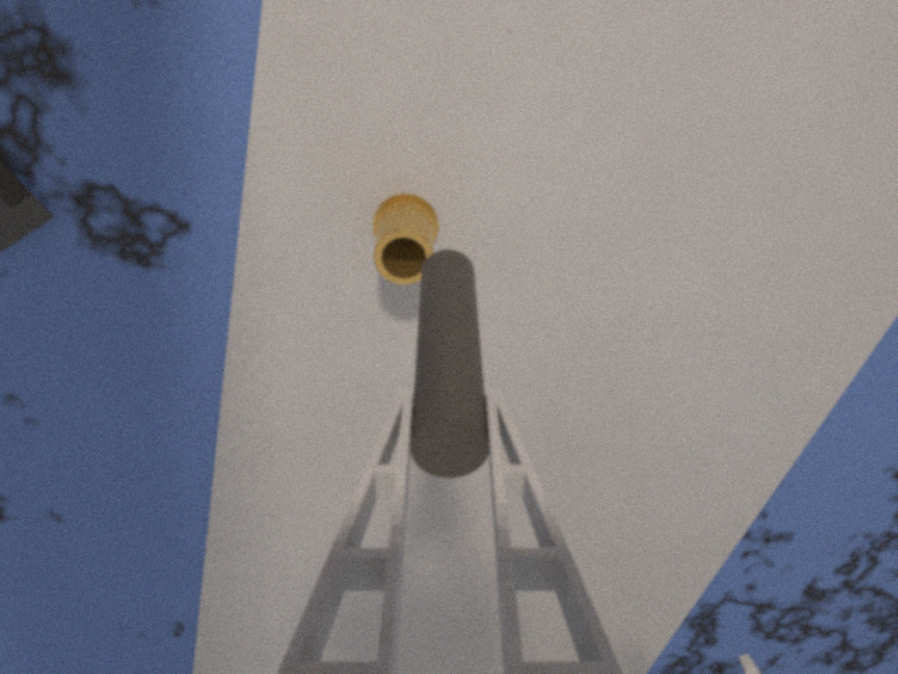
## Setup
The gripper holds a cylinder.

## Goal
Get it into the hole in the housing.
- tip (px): (447, 273)
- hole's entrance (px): (403, 258)
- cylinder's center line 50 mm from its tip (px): (449, 389)
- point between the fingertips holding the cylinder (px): (449, 398)
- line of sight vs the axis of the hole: 25°
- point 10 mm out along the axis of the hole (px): (402, 272)
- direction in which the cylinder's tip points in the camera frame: [-0.01, -0.54, 0.84]
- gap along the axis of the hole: 34.9 mm
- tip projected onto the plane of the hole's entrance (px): (444, 223)
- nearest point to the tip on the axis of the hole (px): (400, 312)
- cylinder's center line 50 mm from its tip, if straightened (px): (455, 384)

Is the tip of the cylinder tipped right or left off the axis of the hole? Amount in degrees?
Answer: right, 1°

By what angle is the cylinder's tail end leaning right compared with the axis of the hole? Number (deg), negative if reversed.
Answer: -1

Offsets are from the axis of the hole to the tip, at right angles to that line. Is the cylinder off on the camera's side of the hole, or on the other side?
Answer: the camera's side

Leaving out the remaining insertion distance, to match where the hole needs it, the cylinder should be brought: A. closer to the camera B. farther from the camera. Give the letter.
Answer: B
